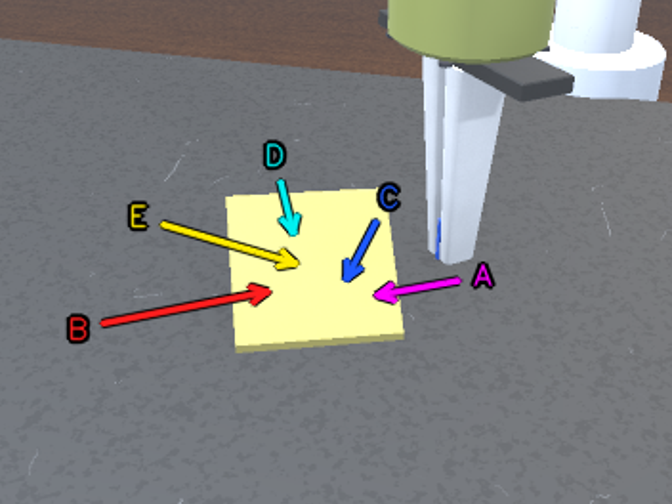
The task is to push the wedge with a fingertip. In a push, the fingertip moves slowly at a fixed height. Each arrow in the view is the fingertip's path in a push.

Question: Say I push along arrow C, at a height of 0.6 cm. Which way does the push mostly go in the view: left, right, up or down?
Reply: down

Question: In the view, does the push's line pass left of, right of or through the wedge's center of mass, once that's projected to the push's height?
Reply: Right of it

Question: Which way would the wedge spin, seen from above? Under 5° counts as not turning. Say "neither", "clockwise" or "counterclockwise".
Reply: clockwise
